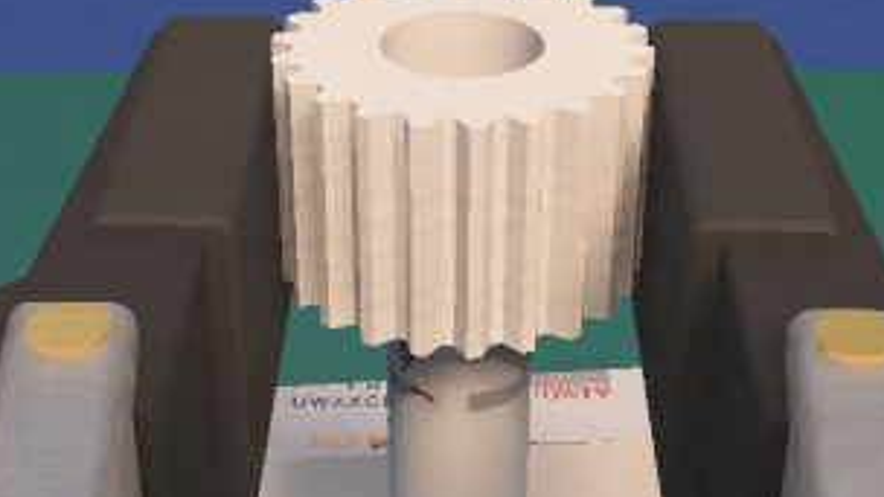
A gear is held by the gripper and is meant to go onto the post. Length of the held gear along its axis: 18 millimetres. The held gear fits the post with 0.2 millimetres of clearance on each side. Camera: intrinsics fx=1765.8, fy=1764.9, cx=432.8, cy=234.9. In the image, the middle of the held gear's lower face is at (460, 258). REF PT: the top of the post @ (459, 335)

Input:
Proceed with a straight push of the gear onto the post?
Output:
Yes. It's lined up and straight, so slide it straight on.
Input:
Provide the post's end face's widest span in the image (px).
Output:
104 px
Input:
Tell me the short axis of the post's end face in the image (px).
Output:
57 px
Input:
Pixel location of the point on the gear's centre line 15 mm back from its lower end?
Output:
(461, 83)
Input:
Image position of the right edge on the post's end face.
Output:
(511, 335)
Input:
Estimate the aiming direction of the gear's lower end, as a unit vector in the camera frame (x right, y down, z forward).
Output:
[0.00, 0.87, 0.50]
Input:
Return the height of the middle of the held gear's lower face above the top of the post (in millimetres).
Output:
7 mm
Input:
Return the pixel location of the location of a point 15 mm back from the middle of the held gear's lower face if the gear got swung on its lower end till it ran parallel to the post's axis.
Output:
(461, 83)
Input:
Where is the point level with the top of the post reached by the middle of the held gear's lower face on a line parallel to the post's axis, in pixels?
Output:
(459, 335)
